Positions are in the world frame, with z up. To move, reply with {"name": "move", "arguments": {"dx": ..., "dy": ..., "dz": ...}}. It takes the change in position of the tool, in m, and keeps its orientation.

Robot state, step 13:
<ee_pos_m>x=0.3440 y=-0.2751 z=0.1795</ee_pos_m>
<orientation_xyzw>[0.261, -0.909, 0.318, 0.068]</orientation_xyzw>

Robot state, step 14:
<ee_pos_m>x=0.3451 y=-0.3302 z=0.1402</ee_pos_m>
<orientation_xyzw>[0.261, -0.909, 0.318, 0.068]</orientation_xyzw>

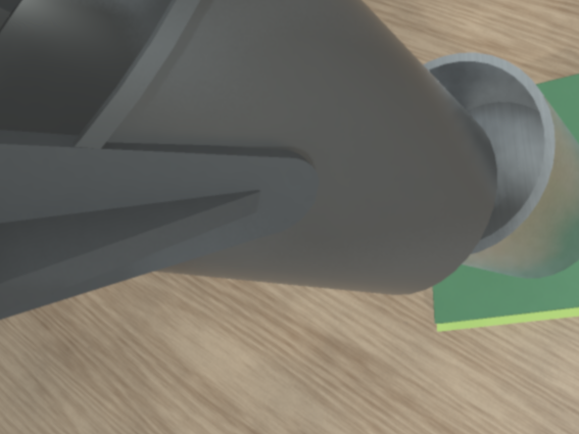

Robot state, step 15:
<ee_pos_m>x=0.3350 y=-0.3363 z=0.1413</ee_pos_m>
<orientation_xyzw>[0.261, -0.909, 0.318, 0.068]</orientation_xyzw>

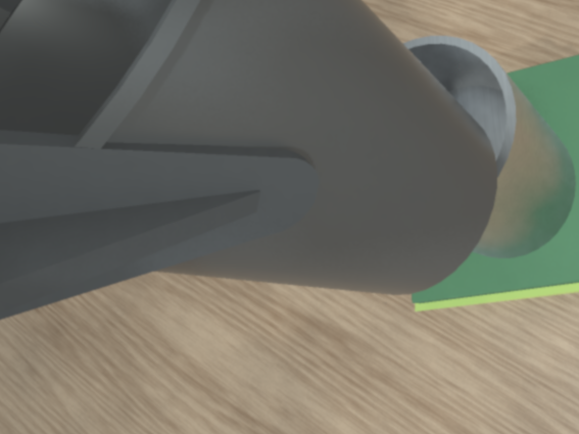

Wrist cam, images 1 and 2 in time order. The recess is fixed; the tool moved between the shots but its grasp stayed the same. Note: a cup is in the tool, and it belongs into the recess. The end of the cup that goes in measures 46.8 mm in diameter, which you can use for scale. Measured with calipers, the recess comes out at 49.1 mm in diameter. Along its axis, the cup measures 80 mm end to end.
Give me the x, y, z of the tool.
x=0.3350 y=-0.3363 z=0.1413

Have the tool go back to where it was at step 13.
{"name": "move", "arguments": {"dx": 0.0090, "dy": 0.0612, "dz": 0.0382}}

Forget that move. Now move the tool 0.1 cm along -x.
{"name": "move", "arguments": {"dx": -0.0010, "dy": 0.0000, "dz": 0.0000}}
